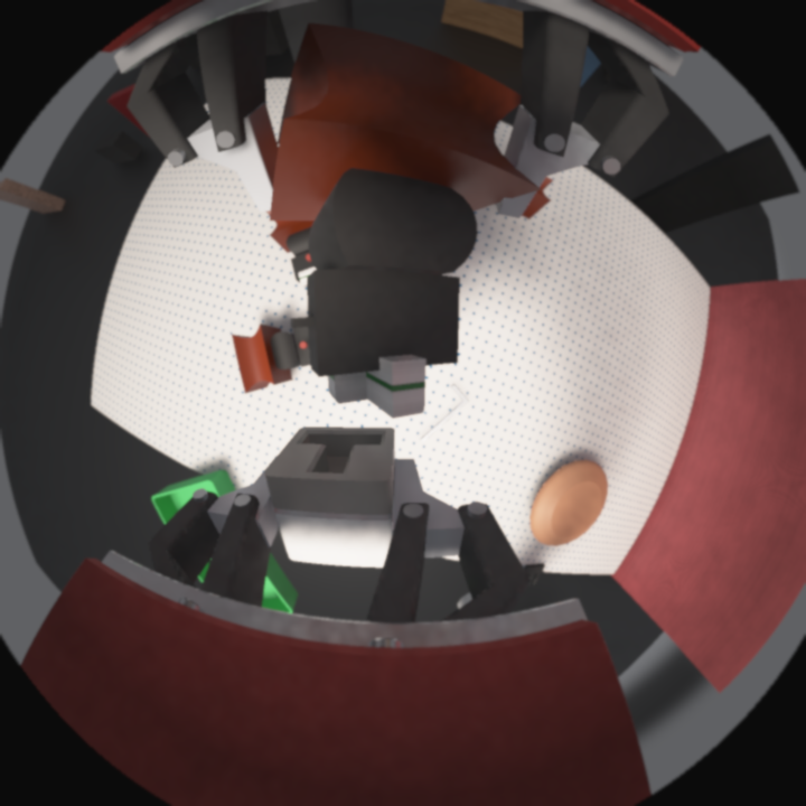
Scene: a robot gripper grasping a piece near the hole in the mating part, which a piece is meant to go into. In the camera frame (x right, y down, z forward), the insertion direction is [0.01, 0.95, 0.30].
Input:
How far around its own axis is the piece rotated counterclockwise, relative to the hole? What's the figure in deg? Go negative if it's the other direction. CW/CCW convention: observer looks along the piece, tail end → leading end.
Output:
+27
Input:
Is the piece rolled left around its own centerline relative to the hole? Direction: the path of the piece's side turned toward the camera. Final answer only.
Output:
no
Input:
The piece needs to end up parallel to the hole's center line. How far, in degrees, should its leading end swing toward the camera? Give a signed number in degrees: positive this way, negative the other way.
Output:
0
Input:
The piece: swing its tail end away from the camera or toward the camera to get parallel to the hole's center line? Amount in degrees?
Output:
0°
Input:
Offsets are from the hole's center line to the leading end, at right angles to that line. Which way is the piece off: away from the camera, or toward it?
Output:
toward
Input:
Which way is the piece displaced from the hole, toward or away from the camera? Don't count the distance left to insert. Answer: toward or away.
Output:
toward
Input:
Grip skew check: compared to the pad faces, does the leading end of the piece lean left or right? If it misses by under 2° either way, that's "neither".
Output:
right
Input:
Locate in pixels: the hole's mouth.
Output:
[336, 448]
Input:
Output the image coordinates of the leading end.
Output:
[386, 401]
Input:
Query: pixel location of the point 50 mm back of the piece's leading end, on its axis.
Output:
[385, 206]
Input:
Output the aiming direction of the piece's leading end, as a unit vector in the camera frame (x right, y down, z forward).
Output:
[0.00, 0.95, 0.30]
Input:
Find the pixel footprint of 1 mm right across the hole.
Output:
3.4
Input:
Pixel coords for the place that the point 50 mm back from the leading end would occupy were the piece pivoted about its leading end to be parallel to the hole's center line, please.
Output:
[384, 206]
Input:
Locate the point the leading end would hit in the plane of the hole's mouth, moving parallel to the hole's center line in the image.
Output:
[388, 454]
